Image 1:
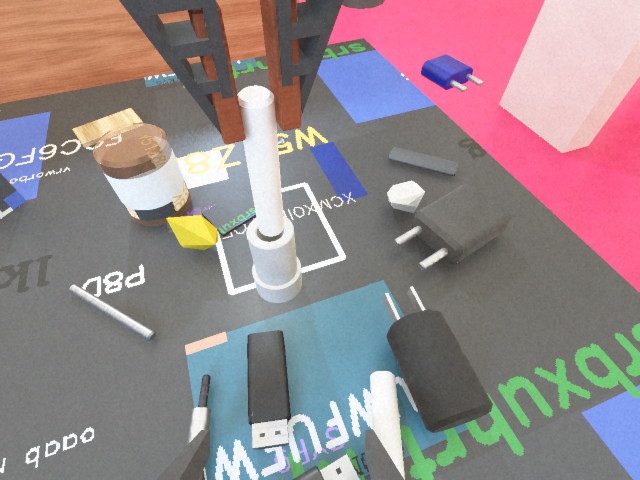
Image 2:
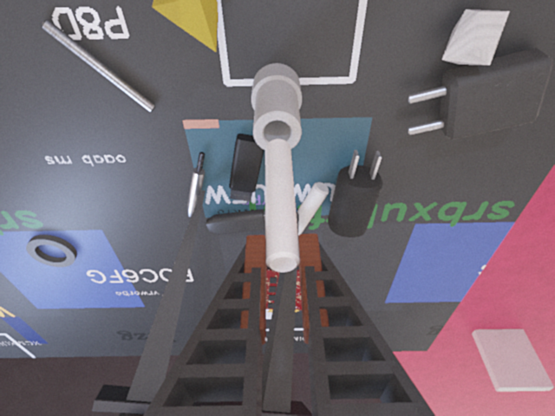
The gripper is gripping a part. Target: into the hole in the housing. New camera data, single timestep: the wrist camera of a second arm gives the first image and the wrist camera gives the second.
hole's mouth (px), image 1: [270, 230]
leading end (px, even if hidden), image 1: [271, 227]
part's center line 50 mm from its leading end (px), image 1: [258, 124]
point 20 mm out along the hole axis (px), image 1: [264, 197]
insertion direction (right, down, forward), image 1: [0.02, 0.61, 0.80]
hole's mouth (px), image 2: [277, 133]
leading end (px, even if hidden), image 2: [277, 147]
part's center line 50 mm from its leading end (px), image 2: [282, 240]
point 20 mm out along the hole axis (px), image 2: [277, 161]
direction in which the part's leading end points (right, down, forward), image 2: [-0.02, -0.75, 0.66]
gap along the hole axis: 5.4 mm
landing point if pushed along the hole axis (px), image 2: [277, 140]
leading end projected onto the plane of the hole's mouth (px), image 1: [272, 236]
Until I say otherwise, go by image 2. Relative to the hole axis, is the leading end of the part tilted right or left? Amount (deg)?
left, 1°
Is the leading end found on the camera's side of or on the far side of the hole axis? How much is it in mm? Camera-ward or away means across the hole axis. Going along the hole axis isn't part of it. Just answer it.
far side, 3.6 mm
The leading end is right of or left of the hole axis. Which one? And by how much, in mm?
right, 0.1 mm
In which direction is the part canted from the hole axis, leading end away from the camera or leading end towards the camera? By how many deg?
towards, 3°
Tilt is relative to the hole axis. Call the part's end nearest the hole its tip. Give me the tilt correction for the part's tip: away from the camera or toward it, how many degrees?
Away from the camera, 3°
